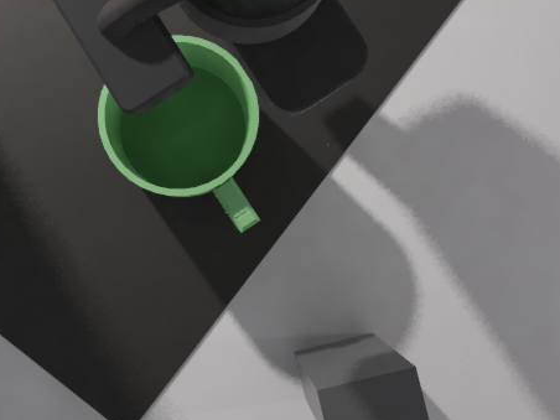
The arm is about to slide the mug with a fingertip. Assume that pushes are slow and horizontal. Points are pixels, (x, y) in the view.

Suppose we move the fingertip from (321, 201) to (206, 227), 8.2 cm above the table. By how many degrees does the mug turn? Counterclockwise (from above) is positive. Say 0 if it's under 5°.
-32
